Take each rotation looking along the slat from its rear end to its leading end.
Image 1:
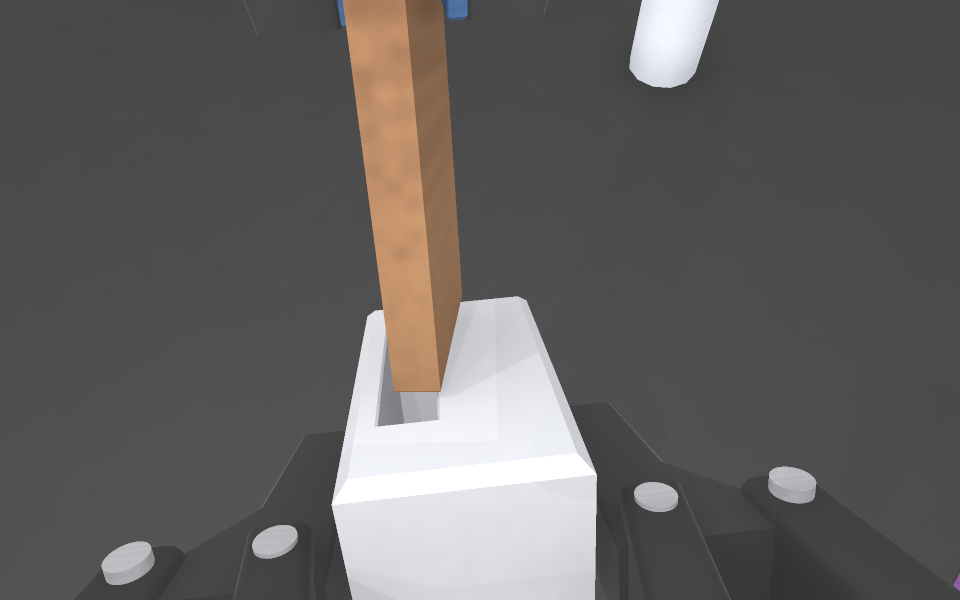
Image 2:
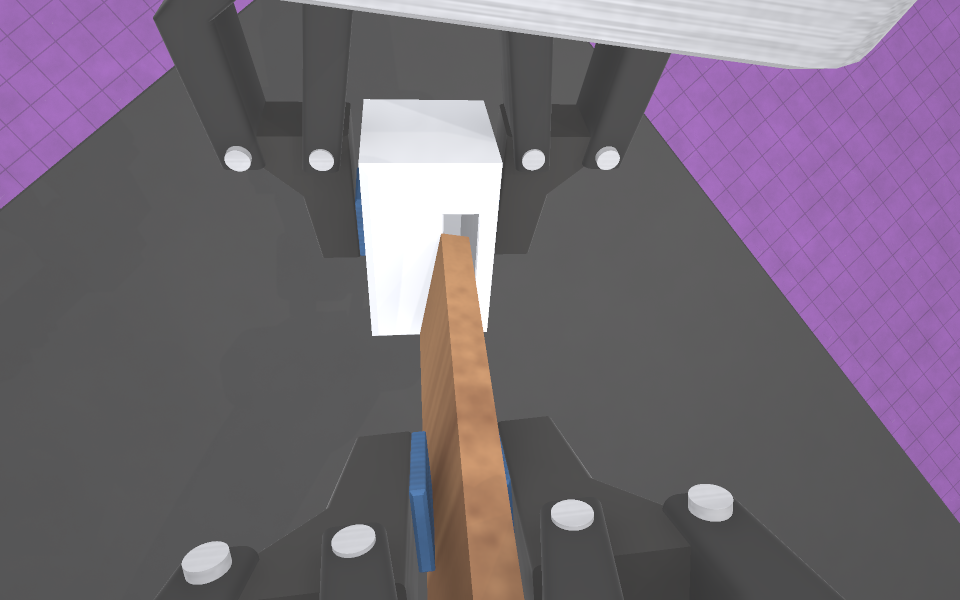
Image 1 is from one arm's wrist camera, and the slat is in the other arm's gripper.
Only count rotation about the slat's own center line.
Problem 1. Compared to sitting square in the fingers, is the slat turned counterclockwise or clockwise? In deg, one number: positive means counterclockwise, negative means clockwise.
-15
